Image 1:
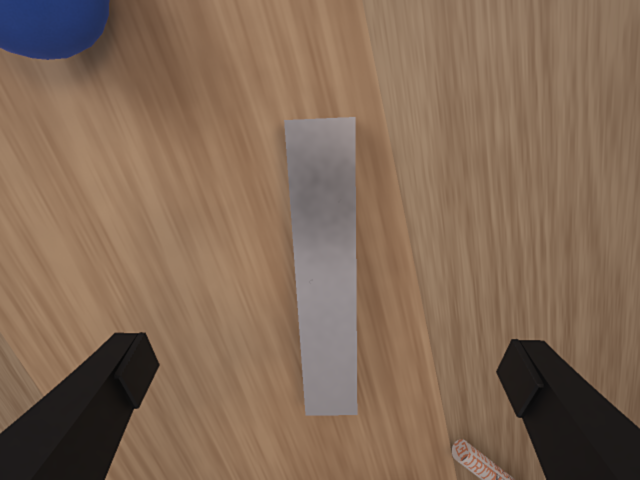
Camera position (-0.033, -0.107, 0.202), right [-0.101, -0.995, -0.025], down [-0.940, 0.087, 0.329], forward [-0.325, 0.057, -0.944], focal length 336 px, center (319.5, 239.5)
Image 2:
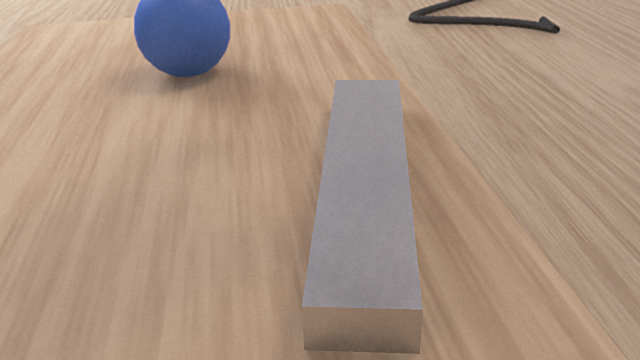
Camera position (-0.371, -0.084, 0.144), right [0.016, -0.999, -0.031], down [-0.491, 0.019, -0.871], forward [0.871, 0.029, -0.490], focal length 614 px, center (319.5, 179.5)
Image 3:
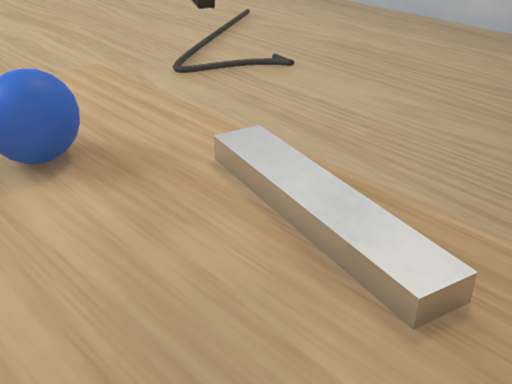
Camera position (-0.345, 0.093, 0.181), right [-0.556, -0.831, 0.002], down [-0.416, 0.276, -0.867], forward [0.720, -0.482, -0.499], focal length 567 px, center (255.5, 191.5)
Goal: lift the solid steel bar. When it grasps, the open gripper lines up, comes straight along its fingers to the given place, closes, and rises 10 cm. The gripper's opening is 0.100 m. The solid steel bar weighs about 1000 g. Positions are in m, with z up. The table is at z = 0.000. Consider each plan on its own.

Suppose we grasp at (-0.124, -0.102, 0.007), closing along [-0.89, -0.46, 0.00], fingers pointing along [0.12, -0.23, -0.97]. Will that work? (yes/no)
no

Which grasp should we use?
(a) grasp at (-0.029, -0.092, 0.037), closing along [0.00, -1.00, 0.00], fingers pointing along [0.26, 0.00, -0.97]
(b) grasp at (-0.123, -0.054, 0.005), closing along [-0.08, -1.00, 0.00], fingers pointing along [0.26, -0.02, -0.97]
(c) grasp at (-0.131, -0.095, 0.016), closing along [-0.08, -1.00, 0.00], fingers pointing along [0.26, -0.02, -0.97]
(c)

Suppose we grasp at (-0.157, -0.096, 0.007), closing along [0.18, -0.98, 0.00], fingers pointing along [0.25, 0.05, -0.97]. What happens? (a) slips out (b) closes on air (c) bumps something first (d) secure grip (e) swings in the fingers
e

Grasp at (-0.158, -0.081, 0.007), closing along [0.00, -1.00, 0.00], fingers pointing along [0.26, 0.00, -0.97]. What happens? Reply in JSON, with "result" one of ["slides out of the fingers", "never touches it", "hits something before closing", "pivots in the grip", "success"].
{"result": "pivots in the grip"}

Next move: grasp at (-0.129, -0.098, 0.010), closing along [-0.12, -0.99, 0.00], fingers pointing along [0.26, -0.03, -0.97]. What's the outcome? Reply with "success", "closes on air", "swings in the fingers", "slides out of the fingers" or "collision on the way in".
success
